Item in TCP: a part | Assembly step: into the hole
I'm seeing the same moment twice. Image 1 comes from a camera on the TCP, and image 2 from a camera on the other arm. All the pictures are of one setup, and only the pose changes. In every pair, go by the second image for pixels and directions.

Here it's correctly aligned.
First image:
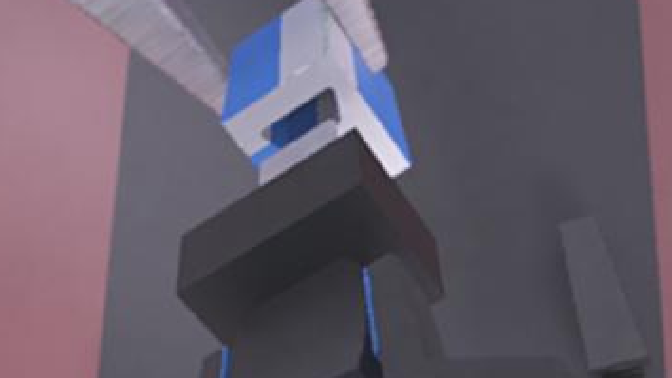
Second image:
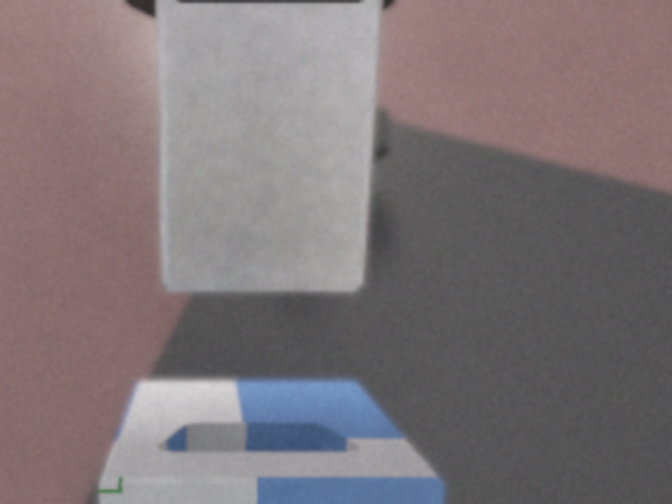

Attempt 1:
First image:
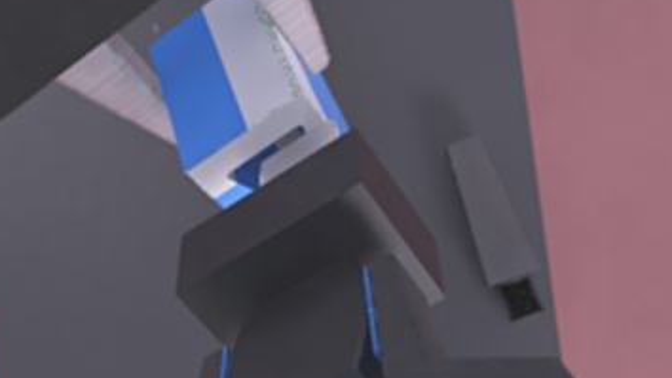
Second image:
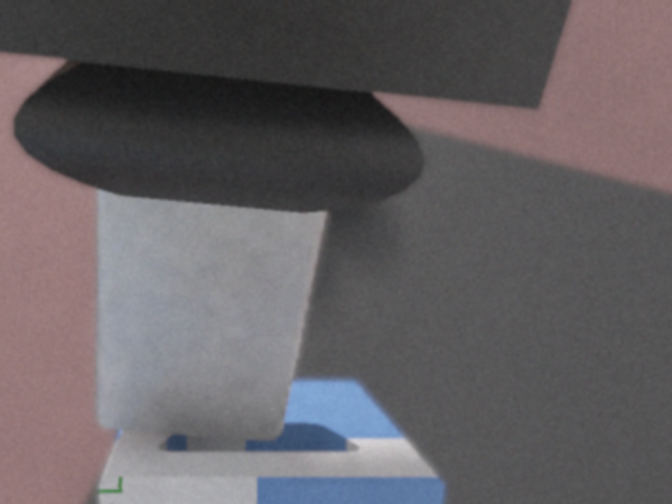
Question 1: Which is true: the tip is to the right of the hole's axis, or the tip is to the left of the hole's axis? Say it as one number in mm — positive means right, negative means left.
-7.3

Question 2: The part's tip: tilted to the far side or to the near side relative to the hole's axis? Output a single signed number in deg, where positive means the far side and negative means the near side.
18.6

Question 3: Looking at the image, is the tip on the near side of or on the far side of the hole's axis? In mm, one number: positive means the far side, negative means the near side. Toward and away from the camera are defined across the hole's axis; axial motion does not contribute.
1.3
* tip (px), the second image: x=188, y=412
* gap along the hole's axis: 2.2 mm

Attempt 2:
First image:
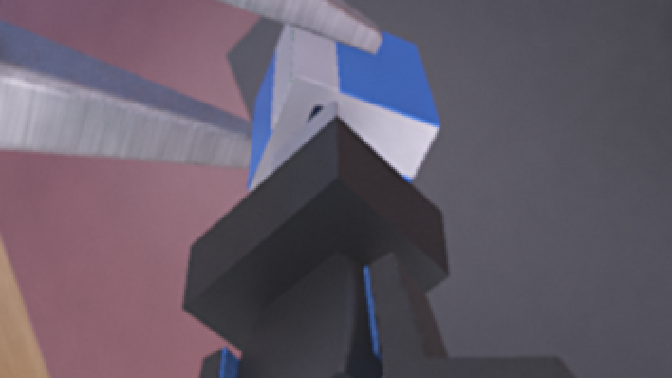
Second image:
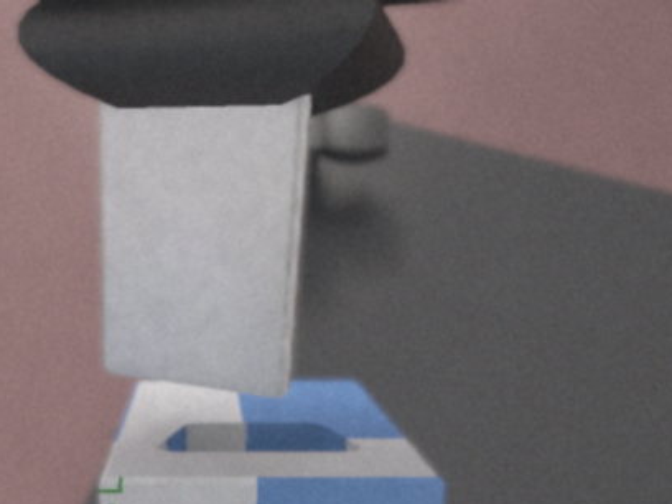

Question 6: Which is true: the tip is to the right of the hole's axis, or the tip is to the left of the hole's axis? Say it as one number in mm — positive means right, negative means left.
-5.5

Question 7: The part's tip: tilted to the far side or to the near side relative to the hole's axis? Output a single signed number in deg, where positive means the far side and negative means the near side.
0.1

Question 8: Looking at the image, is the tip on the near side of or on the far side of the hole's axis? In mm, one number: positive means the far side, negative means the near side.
-3.1
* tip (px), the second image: x=203, y=376
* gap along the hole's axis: 7.4 mm

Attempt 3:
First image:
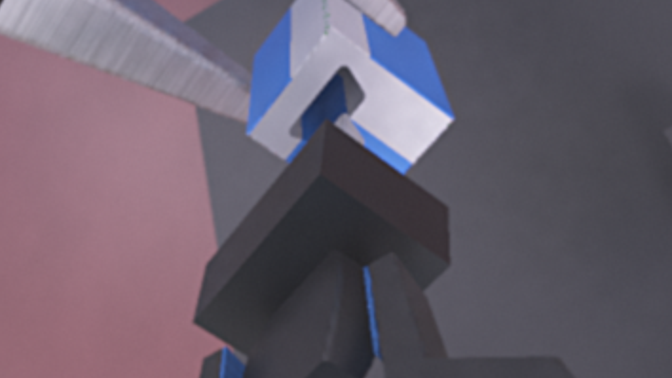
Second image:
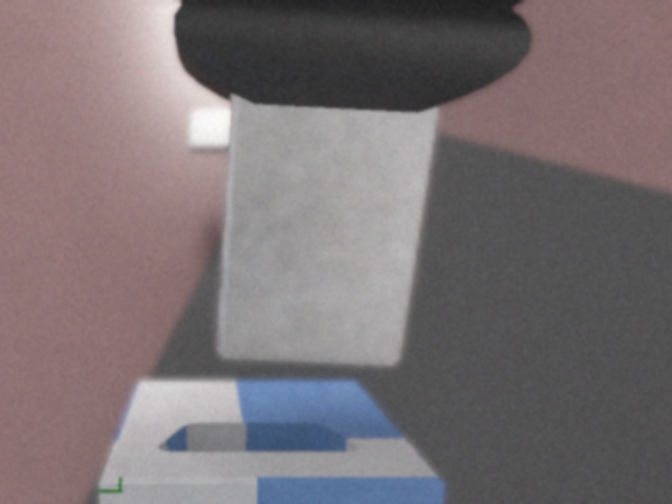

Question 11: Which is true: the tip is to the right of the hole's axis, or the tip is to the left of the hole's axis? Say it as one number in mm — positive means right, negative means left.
4.8

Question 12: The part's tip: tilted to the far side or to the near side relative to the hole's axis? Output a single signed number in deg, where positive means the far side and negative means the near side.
3.6

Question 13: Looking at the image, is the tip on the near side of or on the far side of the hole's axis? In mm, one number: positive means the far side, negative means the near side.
4.8
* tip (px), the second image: x=303, y=352
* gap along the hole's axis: 8.3 mm

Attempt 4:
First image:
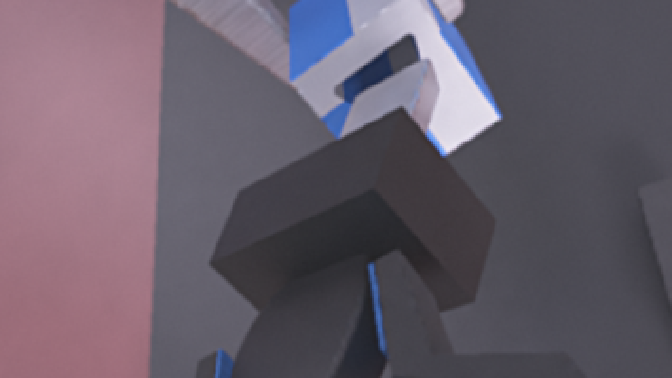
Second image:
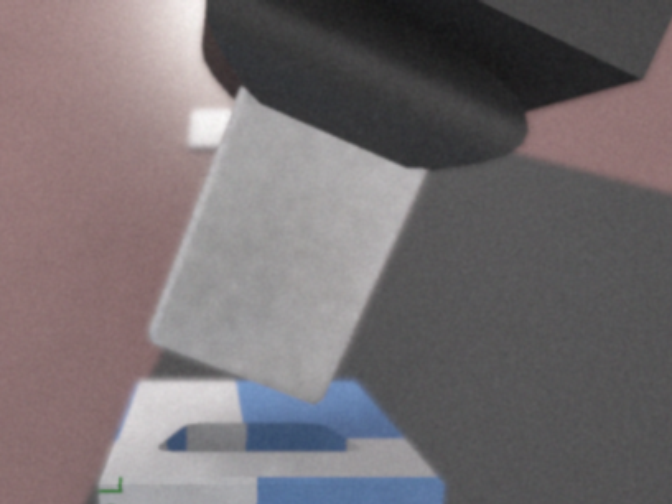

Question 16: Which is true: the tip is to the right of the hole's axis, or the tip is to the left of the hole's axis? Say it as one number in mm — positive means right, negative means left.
-2.8

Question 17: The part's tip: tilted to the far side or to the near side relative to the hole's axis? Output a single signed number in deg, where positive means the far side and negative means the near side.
-2.3

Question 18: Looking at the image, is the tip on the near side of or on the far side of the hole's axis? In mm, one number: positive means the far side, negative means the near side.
2.1
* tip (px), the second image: x=231, y=365
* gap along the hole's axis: 7.2 mm
